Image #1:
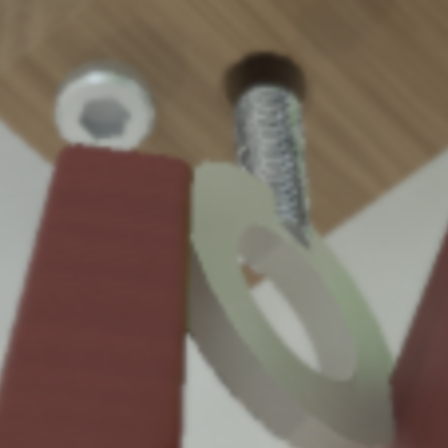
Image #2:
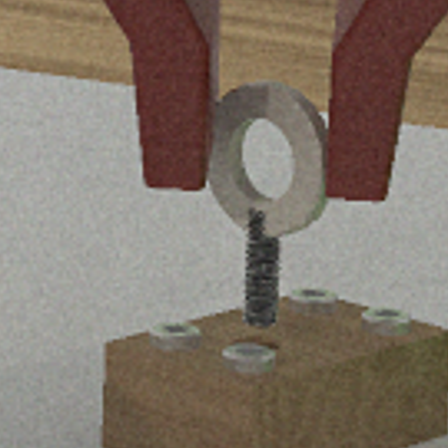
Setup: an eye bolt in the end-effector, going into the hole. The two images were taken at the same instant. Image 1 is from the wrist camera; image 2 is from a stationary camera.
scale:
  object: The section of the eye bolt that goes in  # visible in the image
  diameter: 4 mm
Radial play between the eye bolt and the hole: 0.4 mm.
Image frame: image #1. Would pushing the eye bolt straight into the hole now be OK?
Yes. It's lined up and straight, so slide it straight in.
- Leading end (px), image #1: (267,113)
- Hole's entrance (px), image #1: (266,90)
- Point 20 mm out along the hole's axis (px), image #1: (279,298)
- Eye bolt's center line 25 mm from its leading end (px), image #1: (284,390)
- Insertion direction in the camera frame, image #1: [-0.04, -0.63, 0.77]
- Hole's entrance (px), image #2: (258,343)
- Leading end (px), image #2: (259,322)
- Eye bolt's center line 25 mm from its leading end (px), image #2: (270,105)
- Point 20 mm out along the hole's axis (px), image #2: (267,170)
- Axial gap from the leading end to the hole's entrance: 2 mm
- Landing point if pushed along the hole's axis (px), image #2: (258,343)
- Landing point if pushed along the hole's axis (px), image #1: (266,90)
